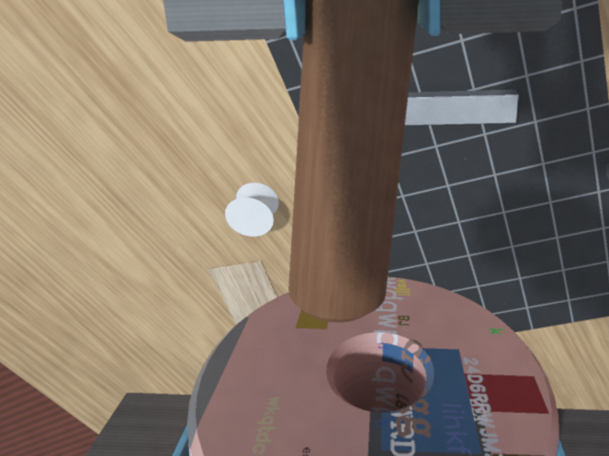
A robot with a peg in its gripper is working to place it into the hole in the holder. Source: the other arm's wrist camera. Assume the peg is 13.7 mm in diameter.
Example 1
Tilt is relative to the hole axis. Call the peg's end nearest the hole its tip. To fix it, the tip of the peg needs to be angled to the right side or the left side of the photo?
It needs to be angled to the right side.

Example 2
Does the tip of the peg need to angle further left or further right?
Further right

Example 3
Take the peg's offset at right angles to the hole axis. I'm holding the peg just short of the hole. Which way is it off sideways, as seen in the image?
Left.

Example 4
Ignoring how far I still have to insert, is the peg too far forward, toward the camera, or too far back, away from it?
It's too far forward.

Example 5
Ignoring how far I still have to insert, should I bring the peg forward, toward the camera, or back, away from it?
I should bring it back.
